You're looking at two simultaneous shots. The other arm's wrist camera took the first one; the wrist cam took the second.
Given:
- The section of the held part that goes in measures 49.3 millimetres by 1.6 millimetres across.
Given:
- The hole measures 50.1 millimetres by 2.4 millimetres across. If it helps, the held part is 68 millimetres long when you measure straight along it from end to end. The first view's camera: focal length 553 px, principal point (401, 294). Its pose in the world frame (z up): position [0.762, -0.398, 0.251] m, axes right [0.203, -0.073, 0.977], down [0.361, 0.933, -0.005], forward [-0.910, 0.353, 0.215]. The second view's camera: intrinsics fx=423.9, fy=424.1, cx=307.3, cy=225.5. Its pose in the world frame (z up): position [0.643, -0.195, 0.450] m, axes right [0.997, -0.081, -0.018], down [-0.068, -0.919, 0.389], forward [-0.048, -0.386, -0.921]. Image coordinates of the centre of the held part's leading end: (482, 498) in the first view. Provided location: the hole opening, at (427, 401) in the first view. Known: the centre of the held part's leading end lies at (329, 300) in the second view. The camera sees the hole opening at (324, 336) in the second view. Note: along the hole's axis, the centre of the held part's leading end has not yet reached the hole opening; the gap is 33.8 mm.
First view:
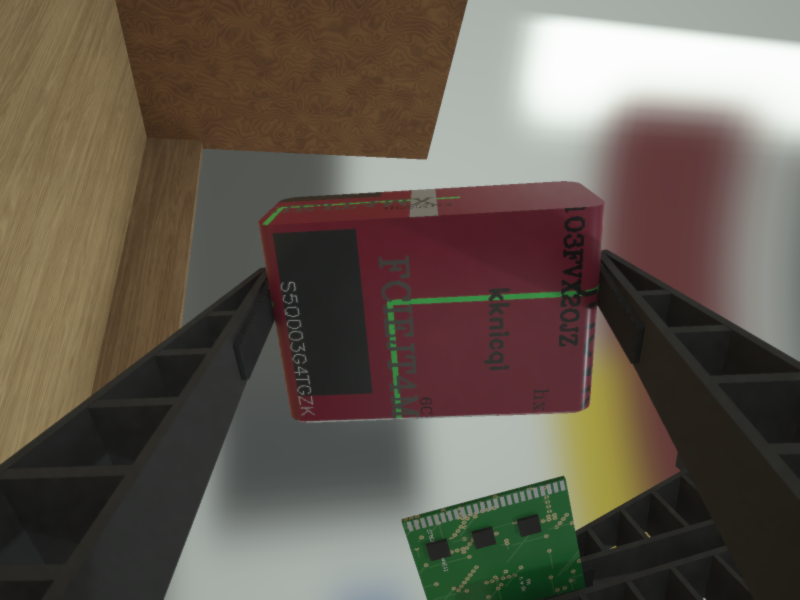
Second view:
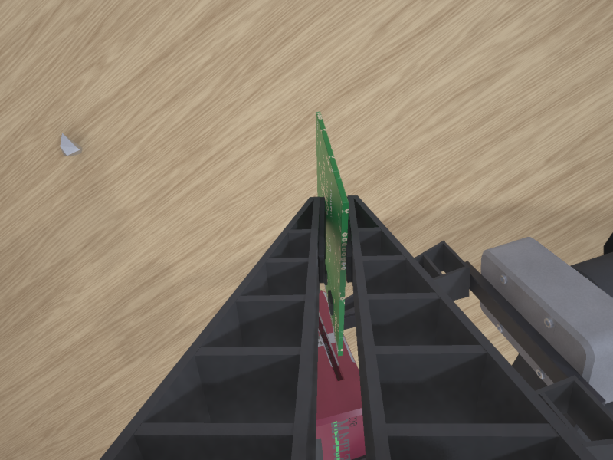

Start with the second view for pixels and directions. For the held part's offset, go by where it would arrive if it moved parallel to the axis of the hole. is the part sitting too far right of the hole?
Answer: yes
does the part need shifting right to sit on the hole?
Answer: no
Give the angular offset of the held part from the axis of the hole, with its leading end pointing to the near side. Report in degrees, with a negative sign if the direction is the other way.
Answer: -10
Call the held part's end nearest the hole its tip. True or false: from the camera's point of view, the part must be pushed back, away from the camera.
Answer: True
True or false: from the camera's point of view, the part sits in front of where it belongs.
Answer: True
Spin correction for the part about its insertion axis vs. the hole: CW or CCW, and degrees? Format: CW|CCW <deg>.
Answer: CCW 7
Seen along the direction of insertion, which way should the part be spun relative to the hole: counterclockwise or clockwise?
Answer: It should be spun counterclockwise.
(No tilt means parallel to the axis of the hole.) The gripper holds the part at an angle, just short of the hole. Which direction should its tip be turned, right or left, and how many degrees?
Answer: Right, 3 degrees
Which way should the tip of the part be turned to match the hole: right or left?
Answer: Right
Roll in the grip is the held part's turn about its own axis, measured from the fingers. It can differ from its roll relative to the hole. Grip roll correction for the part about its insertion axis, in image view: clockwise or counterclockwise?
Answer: clockwise
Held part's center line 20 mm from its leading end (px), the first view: (495, 549)
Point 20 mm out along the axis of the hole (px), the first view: (430, 461)
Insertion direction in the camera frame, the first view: [-0.07, -0.92, -0.38]
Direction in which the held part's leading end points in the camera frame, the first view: [-0.25, -0.90, -0.36]
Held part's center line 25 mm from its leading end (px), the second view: (329, 255)
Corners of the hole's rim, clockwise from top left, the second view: (309, 302), (313, 301), (343, 378), (337, 380)
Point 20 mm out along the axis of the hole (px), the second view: (321, 303)
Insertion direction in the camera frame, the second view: [0.08, 0.85, 0.51]
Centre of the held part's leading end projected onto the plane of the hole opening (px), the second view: (333, 360)
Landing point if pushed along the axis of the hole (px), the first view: (481, 400)
